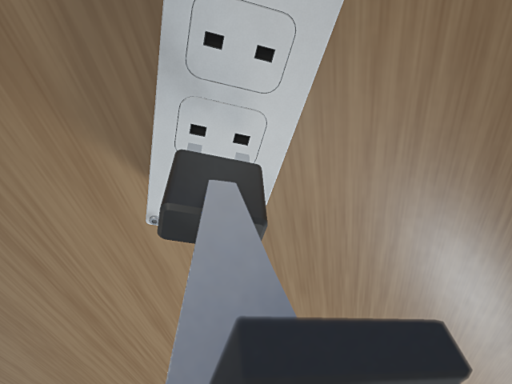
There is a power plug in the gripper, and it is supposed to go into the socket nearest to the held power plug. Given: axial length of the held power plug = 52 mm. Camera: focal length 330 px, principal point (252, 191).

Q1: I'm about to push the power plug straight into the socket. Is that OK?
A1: Yes. It's lined up and straight, so slide it straight in.
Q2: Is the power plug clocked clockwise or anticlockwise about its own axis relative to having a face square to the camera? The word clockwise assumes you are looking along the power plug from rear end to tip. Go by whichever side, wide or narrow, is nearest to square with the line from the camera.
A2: clockwise
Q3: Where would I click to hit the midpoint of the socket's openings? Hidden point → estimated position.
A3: (219, 135)
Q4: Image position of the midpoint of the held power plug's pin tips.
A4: (218, 151)
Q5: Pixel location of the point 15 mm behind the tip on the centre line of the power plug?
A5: (217, 170)
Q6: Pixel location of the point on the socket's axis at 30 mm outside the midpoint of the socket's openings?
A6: (217, 169)
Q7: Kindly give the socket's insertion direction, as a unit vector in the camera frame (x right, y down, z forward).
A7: [-0.04, -0.63, 0.78]
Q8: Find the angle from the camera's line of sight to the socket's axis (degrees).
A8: 29
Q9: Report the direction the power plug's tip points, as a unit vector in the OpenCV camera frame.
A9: [-0.04, -0.63, 0.78]
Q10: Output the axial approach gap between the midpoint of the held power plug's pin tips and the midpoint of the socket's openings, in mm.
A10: 15
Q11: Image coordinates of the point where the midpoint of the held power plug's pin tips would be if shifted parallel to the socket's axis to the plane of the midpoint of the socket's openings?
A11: (219, 135)
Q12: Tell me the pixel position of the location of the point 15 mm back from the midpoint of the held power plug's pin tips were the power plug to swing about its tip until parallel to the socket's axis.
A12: (217, 170)
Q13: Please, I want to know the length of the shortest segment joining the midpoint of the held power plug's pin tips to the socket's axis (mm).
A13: 0
